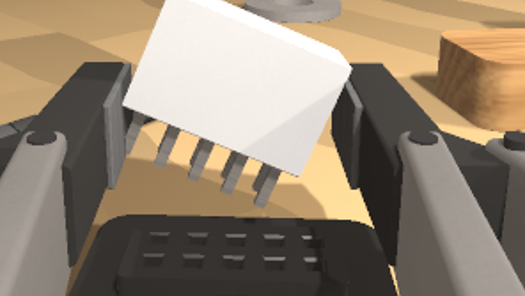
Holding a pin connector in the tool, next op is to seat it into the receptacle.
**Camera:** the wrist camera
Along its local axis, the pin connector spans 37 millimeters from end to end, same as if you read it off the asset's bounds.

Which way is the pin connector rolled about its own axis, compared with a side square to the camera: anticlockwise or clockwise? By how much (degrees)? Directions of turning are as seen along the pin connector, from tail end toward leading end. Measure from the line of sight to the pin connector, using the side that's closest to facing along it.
7 degrees anticlockwise
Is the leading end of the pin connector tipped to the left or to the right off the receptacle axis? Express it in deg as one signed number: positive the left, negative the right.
+24
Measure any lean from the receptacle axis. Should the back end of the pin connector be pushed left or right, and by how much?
Left, 24°
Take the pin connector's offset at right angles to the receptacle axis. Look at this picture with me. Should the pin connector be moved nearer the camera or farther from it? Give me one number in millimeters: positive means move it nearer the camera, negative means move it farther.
+21 mm
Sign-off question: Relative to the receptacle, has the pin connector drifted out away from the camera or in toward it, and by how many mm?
Out away from the camera, 21 mm
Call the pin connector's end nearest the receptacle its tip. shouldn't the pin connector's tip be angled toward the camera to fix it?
no
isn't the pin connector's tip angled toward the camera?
yes
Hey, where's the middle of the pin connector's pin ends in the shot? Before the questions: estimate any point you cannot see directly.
(193,171)
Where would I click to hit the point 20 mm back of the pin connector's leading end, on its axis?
(228,93)
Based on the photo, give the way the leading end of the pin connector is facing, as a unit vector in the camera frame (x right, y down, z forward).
[-0.40, 0.90, 0.18]
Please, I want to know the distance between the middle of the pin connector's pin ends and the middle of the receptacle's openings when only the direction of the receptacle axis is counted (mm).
7
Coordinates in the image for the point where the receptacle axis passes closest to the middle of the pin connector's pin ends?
(234,218)
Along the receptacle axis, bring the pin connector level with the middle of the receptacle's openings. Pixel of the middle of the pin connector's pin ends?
(193,200)
